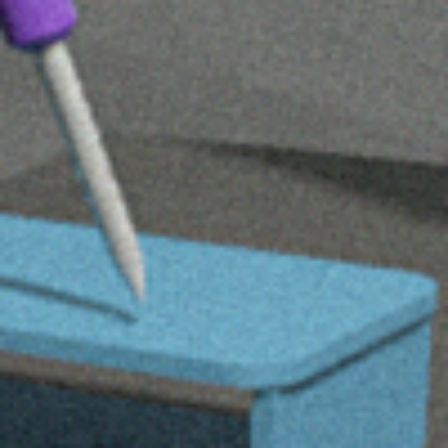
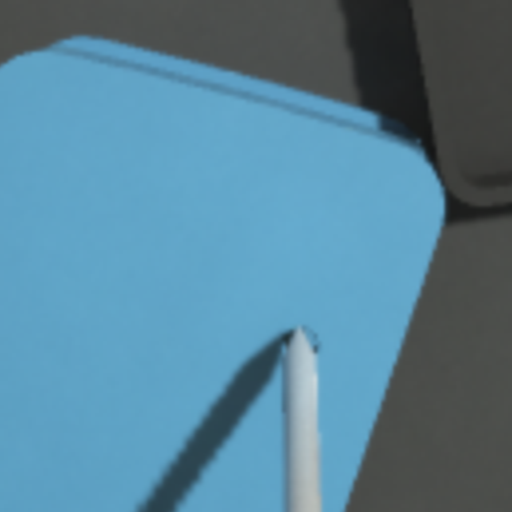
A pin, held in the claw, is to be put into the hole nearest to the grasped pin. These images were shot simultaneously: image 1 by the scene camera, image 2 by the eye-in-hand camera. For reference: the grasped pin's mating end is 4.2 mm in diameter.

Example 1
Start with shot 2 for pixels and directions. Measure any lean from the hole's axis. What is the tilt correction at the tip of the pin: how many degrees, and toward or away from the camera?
22° away from the camera
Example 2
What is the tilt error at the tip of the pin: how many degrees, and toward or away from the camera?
22° toward the camera
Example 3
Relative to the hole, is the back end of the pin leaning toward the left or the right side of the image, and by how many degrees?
Toward the right side, 4 degrees
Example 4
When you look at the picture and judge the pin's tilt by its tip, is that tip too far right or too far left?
The tip is too far left.
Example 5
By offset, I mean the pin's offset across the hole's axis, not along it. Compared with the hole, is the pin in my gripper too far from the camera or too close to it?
It's too close to the camera.
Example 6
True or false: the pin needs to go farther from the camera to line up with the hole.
True
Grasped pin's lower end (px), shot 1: [142, 302]
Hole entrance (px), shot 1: [119, 319]
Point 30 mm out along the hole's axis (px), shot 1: [126, 101]
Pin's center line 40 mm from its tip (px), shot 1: [39, 25]
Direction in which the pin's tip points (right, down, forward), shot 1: [0.34, 0.90, 0.25]
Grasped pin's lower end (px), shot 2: [298, 328]
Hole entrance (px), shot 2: [299, 345]
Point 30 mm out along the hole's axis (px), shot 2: [292, 424]
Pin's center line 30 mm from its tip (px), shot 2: [301, 492]
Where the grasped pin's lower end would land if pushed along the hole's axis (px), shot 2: [299, 322]
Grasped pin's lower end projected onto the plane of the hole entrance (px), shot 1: [142, 321]
